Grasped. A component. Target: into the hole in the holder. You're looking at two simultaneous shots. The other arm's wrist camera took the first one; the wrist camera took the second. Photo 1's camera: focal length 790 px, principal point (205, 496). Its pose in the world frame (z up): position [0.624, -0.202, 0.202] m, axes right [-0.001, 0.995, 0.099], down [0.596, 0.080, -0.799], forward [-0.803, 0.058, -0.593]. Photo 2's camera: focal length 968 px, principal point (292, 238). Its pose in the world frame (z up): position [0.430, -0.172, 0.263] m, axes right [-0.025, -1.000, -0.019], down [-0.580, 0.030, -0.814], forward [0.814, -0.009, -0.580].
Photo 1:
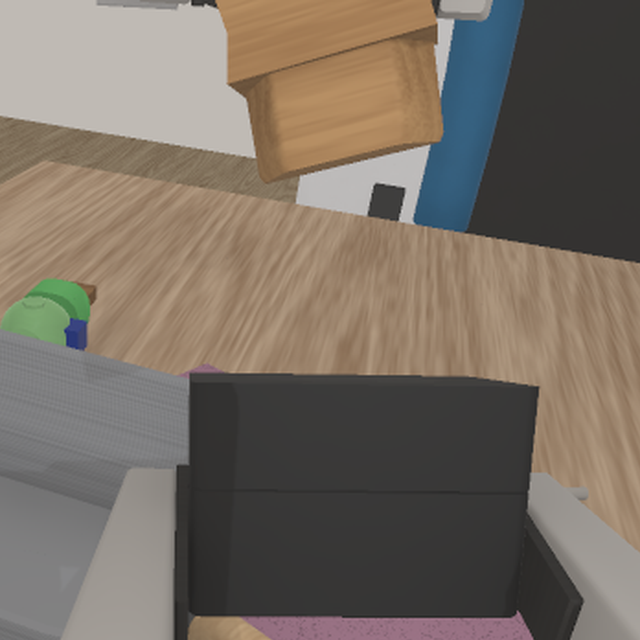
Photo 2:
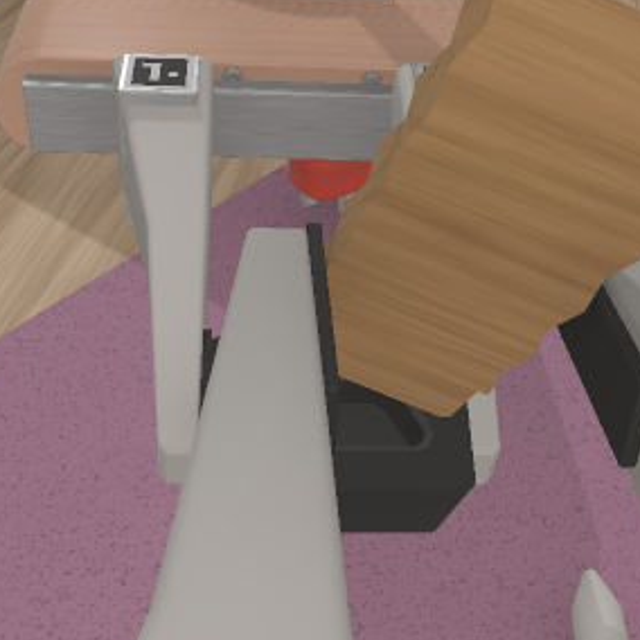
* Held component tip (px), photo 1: (346, 161)
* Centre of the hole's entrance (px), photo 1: (347, 378)
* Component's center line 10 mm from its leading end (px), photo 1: (334, 73)
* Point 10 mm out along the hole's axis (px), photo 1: (351, 297)
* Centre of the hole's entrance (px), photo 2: (339, 410)
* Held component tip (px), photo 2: (369, 360)
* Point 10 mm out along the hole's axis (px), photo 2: (346, 387)
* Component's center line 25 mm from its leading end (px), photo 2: (448, 263)
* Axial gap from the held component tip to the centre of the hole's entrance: 26 mm
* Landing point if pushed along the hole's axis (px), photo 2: (345, 428)
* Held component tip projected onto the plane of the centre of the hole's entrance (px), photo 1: (336, 377)
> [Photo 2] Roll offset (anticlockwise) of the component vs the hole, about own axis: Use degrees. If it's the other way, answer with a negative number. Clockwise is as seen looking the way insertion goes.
-18.0
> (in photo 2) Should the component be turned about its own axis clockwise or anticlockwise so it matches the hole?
Anticlockwise
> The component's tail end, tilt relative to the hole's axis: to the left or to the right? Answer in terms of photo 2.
Right
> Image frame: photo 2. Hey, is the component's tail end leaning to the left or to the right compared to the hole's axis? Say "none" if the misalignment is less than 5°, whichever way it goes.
Right
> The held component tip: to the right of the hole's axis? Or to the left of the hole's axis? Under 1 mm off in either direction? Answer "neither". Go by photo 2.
Right
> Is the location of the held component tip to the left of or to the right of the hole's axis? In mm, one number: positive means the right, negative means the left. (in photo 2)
2
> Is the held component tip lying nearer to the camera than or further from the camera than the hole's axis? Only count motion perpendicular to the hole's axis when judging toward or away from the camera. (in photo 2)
Nearer
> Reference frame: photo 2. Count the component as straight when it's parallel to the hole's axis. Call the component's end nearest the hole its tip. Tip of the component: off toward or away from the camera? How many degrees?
Toward, 6.6°
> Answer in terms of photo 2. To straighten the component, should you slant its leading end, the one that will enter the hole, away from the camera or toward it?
away
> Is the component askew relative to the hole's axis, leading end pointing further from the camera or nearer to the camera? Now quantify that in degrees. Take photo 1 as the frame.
Further, 4.9°
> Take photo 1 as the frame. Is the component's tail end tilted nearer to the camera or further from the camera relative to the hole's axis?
Nearer
